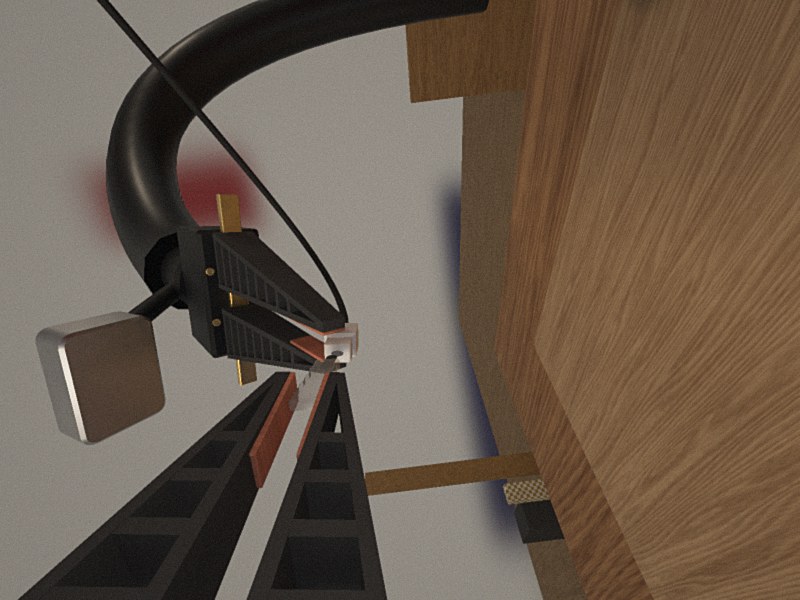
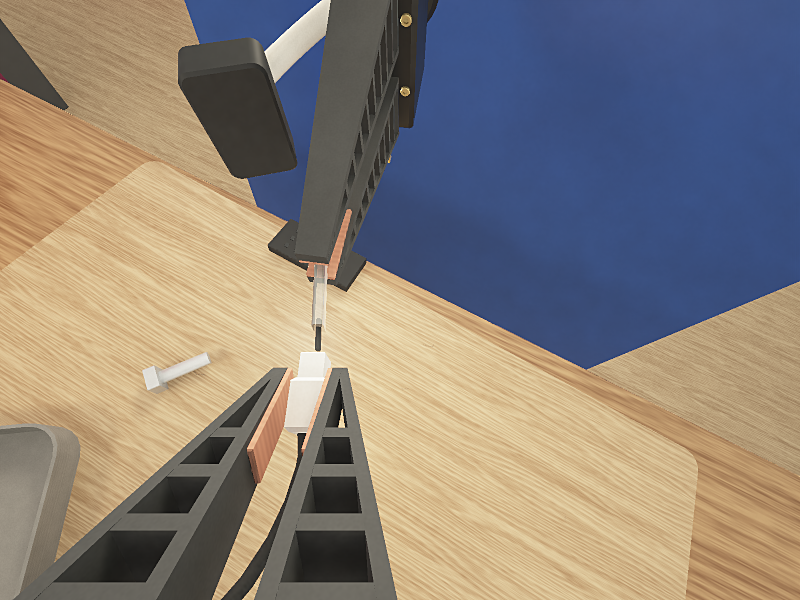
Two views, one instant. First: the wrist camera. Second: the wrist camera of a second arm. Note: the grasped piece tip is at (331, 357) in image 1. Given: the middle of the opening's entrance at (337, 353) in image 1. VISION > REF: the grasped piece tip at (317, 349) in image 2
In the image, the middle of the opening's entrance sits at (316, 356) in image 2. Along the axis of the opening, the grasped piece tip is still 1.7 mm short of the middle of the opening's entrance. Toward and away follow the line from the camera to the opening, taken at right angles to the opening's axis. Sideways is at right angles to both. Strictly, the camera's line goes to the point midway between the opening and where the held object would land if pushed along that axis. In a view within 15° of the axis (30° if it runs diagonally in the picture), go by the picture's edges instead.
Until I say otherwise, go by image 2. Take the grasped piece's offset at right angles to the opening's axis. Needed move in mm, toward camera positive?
-2 mm
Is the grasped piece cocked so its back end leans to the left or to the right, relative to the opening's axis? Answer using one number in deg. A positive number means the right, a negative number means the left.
-4
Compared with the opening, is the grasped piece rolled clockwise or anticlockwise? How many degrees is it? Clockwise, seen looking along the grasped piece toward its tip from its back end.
Anticlockwise, 5°
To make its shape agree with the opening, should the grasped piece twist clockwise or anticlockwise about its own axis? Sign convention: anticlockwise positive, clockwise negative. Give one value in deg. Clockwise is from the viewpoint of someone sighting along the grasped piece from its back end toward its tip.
-5
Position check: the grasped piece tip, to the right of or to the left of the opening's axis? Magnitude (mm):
0 mm
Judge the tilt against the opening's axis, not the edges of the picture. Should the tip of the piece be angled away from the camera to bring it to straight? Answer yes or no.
no
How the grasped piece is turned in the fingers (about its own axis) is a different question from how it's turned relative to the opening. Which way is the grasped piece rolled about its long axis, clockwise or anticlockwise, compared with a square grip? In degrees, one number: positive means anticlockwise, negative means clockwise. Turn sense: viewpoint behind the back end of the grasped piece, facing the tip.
5
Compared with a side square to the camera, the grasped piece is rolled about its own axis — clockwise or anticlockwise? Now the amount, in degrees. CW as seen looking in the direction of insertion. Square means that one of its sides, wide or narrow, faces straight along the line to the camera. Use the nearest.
Hard to tell from this view: probably between 12° clockwise and 22° anticlockwise. I'd look again from closer, or from another side.
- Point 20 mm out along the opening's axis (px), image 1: (329, 376)
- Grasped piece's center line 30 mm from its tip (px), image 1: (311, 391)
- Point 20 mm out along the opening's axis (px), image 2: (322, 302)
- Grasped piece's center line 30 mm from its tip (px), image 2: (320, 268)
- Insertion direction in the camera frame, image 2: [0.00, 0.90, -0.45]
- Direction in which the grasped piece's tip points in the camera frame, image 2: [0.05, 0.92, -0.39]
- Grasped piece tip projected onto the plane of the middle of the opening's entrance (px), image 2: (317, 354)
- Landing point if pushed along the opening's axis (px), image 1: (332, 355)
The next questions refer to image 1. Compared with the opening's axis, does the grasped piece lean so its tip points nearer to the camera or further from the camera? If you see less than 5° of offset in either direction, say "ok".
ok
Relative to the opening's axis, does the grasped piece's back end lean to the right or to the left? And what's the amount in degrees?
Left, 4°
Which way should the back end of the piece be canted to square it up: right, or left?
It should be canted right.
